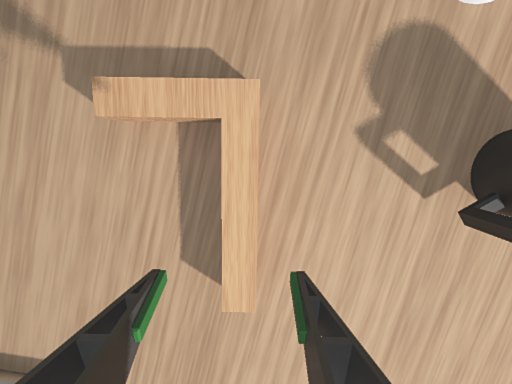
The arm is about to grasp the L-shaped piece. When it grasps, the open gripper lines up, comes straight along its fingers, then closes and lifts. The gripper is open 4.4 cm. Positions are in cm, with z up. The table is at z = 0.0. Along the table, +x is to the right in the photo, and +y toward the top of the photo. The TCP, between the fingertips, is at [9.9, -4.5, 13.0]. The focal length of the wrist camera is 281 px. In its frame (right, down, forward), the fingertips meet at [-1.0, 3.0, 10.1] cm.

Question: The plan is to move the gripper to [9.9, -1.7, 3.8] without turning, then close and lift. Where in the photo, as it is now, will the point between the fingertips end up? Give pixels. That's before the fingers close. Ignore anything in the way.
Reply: [241, 174]

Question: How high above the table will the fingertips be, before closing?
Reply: 3.8 cm

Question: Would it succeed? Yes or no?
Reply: No

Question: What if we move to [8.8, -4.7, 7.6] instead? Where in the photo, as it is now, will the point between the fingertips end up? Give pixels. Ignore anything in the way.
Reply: [219, 236]

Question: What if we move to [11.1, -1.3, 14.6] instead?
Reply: [264, 196]

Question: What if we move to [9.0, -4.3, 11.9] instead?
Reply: [208, 258]

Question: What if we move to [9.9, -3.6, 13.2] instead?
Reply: [227, 253]

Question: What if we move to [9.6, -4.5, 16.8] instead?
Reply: [200, 349]

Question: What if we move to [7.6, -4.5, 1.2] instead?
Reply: [214, 207]

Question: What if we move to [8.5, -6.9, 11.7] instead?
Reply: [200, 317]

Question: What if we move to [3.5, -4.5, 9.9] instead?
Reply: [100, 245]
